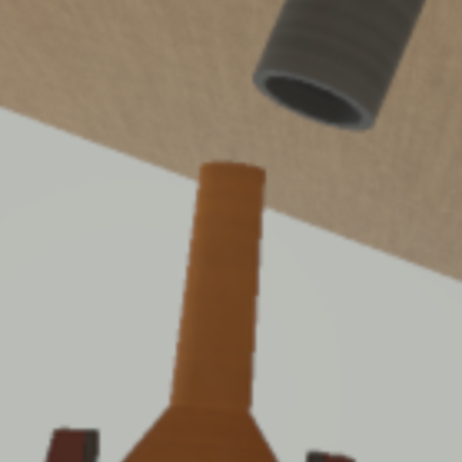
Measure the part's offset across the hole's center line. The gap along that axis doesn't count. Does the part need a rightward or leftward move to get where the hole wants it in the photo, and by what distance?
Rightward, 6.1 mm
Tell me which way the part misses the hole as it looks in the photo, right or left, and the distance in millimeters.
Left, 6.1 millimeters
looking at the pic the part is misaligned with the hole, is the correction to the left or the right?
to the right
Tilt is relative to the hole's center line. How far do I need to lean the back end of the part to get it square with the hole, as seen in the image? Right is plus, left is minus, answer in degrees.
-17°
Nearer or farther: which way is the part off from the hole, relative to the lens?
Farther
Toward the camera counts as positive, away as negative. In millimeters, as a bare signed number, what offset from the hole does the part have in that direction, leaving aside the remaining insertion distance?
-2.2
